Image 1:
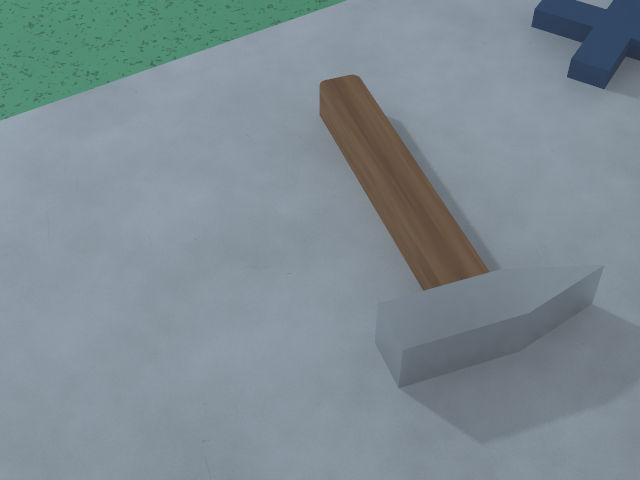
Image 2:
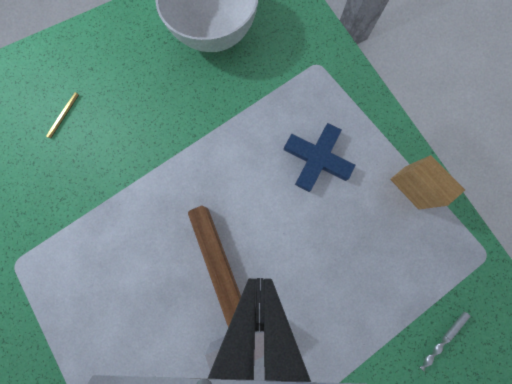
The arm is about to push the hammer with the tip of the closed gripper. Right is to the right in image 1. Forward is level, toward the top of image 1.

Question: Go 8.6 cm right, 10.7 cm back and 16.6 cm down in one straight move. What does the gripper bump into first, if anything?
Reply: The table
